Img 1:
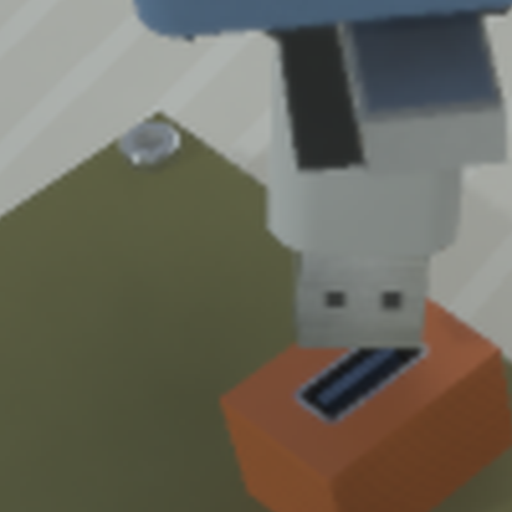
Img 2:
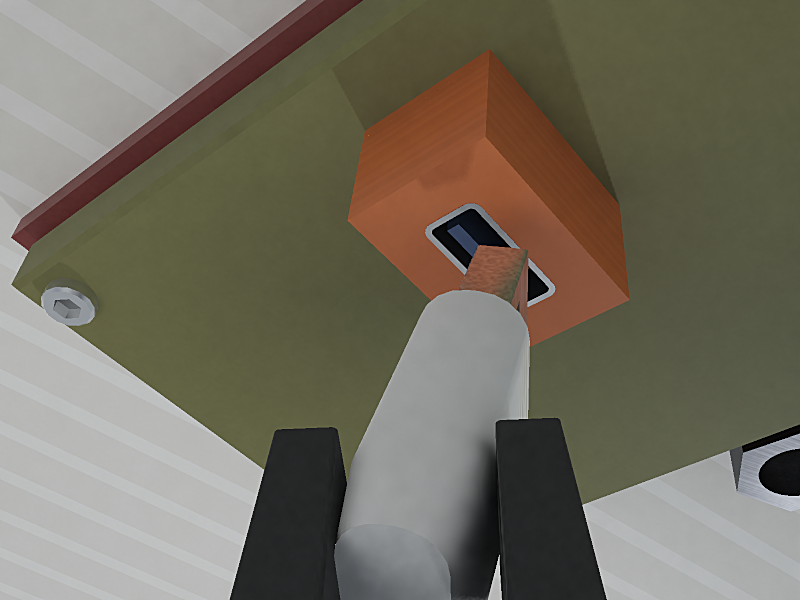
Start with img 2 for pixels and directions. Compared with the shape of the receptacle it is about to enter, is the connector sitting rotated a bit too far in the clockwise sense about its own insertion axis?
Yes
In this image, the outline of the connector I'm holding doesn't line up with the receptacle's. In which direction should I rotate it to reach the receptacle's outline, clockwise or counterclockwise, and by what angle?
Counterclockwise, 35°.
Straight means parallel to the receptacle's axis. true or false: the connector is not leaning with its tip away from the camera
false
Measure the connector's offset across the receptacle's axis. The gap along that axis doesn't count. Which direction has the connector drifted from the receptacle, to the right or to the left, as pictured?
It has drifted to the right.
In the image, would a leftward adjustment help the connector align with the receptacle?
Yes
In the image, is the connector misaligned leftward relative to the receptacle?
No
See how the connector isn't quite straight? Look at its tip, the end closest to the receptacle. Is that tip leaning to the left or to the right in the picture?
Right
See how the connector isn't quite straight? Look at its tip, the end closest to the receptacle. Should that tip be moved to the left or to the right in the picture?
Left
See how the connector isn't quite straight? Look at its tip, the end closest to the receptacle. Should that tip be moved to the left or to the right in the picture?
Left
